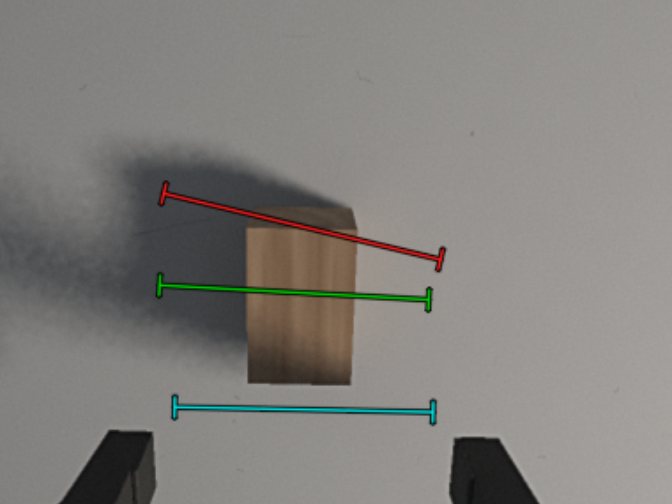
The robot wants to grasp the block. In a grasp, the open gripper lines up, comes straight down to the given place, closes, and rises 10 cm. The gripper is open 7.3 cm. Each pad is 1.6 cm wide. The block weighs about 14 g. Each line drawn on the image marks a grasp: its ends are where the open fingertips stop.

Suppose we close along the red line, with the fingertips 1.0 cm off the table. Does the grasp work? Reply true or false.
true
